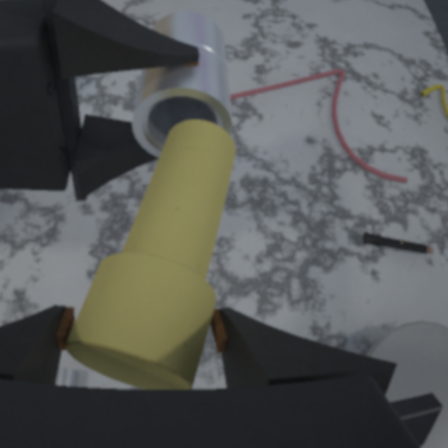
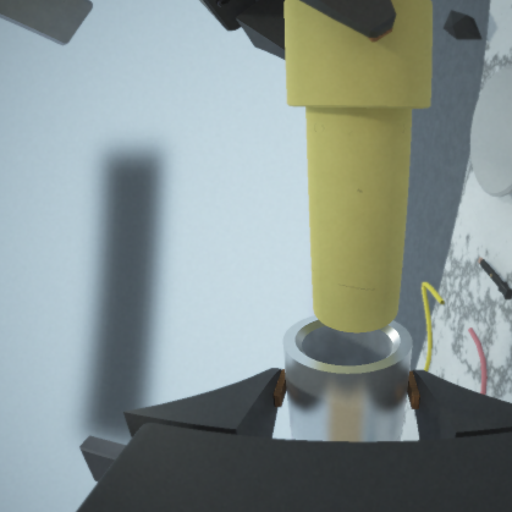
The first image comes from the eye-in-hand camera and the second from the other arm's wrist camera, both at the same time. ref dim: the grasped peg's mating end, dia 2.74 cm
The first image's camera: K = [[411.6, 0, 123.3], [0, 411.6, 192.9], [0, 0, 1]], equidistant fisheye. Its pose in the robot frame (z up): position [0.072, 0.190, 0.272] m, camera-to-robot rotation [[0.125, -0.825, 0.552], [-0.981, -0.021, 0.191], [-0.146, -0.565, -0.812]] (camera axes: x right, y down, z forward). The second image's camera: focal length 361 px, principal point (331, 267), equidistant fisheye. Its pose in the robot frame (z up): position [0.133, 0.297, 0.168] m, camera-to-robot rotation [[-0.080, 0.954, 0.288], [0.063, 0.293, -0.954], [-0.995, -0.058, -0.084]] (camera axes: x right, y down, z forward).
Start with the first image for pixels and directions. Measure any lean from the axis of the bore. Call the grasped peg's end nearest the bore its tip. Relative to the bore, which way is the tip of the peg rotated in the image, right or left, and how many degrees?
Right, 11 degrees
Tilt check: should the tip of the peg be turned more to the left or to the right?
left
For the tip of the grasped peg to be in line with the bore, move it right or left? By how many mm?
Left, 7.7 mm
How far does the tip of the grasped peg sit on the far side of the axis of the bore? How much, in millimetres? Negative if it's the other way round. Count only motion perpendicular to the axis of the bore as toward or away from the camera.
+3.0
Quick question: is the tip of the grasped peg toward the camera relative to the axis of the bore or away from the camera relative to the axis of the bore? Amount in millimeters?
Away, 3.0 mm
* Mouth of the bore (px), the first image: (182, 128)
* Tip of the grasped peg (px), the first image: (201, 147)
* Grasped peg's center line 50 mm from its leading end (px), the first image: (167, 254)
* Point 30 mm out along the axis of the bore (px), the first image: (178, 185)
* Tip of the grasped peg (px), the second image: (355, 306)
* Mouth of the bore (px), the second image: (347, 337)
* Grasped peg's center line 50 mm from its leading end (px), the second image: (358, 147)
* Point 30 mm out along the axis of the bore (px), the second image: (348, 242)
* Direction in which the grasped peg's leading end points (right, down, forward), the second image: [0.01, 0.88, 0.47]
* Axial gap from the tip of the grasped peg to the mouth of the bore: 7.2 mm
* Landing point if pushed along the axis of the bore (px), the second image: (355, 326)
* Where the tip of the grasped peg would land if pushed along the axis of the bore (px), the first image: (201, 134)
